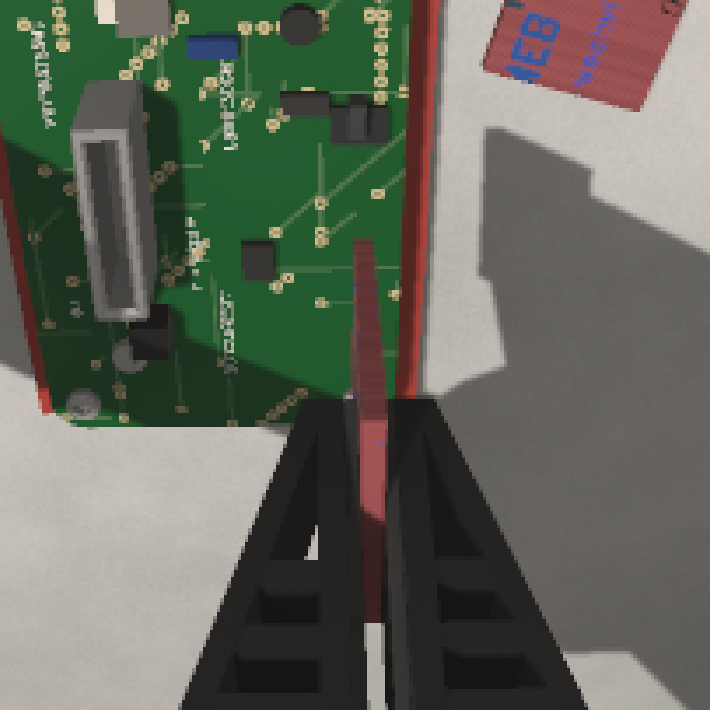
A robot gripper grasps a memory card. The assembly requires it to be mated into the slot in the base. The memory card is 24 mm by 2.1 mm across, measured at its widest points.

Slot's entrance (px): [110, 231]
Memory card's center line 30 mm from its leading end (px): [371, 516]
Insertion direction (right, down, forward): [-0.01, -0.69, 0.73]
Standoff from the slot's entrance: 25 mm
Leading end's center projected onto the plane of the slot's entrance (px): [355, 210]
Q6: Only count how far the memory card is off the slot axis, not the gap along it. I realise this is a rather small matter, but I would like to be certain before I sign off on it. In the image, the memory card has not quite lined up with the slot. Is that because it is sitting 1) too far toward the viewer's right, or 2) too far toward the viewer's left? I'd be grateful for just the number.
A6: 1
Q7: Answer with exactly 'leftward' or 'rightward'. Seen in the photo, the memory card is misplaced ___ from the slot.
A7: rightward
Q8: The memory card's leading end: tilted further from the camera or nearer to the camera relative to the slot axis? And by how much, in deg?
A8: Further, 5°
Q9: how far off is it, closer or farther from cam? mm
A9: closer, 6 mm
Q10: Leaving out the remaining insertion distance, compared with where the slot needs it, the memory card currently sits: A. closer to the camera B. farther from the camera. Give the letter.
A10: A
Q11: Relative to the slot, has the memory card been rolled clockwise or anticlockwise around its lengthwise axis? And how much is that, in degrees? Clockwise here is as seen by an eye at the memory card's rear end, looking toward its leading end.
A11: 0°
